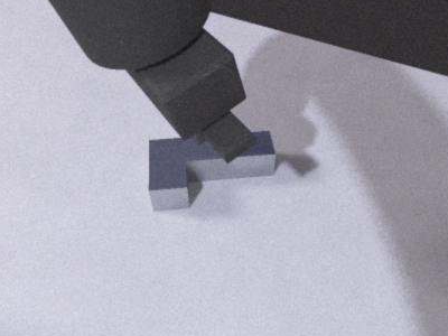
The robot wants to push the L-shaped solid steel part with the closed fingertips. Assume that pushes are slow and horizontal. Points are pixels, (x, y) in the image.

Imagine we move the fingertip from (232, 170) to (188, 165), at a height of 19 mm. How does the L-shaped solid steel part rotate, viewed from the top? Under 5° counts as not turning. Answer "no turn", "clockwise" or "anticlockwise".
no turn
